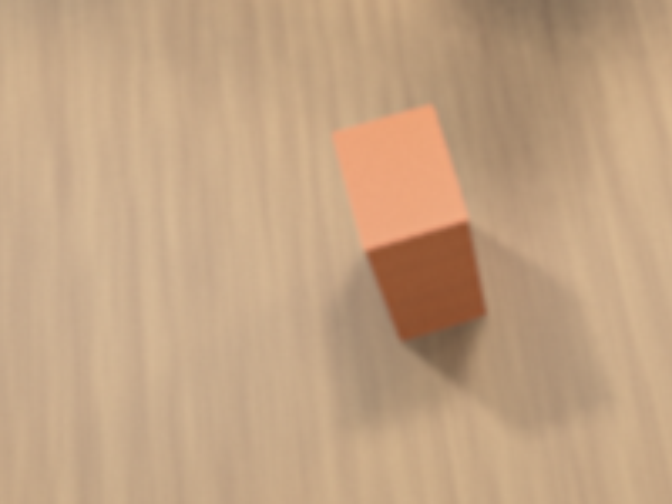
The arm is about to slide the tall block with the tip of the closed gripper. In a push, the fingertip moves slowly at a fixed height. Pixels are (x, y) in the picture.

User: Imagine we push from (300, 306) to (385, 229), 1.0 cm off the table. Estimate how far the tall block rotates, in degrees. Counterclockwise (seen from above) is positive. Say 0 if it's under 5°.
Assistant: -26
